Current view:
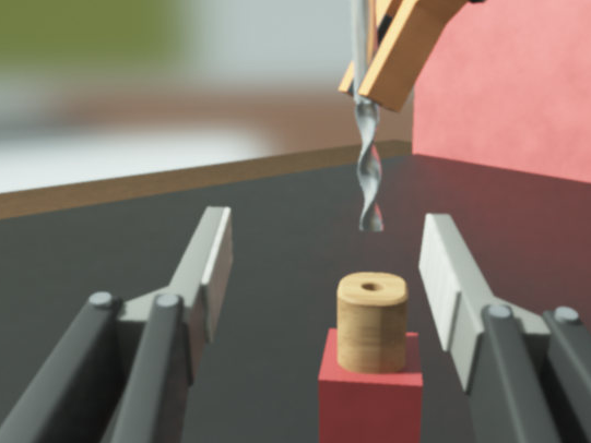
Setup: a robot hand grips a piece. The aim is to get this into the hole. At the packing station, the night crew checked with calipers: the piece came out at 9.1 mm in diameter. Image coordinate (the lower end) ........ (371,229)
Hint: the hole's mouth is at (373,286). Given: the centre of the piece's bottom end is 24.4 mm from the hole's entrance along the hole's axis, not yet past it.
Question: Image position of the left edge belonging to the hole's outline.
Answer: (361,286)
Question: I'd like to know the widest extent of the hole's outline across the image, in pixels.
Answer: 23
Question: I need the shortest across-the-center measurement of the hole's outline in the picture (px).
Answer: 9
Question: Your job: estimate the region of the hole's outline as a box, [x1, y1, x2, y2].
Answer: [361, 282, 384, 290]
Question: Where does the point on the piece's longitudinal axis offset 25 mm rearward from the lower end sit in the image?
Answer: (369,168)
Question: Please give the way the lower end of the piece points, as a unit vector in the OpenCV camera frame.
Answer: [0.07, 0.94, 0.32]
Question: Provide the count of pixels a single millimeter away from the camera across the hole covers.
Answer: 0.9
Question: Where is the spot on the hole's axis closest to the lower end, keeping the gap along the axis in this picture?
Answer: (374,230)
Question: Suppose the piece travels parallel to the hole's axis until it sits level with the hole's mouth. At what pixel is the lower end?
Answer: (370,286)
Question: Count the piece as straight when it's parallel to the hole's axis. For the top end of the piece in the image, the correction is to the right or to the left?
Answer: right
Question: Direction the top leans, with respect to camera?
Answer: Toward the camera.
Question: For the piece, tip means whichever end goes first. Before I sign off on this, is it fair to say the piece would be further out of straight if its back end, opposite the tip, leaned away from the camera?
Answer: No
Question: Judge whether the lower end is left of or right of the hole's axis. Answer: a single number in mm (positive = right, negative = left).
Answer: -1
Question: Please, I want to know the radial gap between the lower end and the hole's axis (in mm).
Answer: 1
